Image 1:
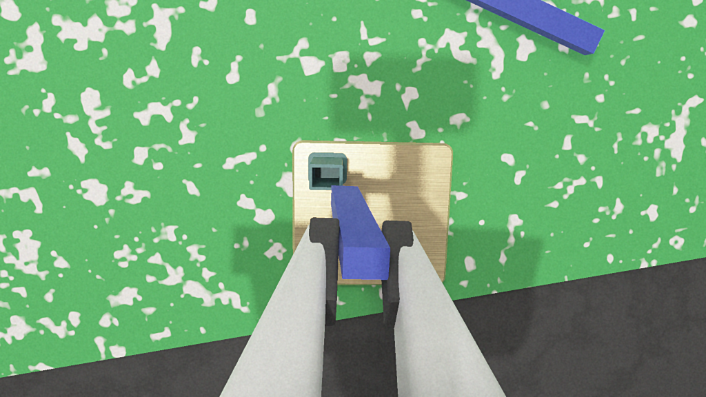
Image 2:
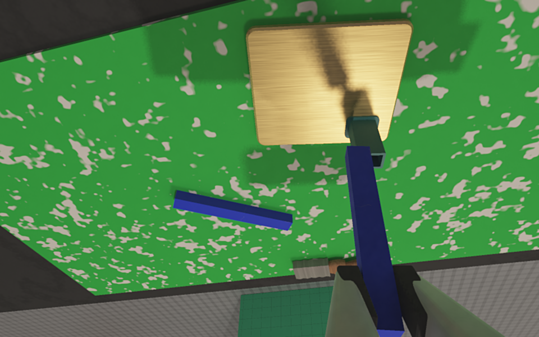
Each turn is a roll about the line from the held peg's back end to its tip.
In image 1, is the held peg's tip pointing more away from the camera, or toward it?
away

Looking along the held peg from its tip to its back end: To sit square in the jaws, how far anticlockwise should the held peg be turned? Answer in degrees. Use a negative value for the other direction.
0

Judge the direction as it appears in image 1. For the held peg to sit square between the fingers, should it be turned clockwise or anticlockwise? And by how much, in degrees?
0°
